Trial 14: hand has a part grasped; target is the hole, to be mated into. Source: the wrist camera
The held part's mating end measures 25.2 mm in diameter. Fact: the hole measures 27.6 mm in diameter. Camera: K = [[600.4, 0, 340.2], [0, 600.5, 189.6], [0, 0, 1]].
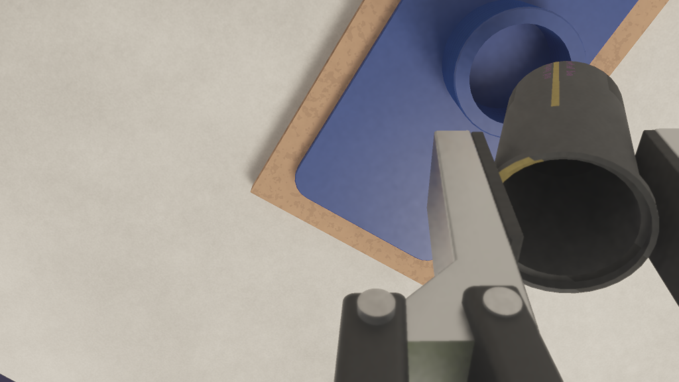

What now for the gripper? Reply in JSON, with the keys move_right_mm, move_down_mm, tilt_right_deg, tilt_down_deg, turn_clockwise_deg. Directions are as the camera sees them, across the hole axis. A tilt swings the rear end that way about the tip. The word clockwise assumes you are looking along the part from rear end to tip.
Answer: {"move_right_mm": -2.3, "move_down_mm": -2.7, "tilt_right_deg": 18, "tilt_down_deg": -11, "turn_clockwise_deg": 0}
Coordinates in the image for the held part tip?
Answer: (563, 113)
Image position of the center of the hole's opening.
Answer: (520, 75)
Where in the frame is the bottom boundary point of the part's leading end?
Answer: (555, 160)
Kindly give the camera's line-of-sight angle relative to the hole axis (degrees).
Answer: 21°
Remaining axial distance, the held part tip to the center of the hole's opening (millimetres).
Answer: 27.8 mm
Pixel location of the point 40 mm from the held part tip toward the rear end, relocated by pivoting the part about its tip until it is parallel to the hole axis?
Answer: (646, 177)
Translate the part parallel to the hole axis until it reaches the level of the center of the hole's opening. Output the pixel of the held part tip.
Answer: (527, 85)
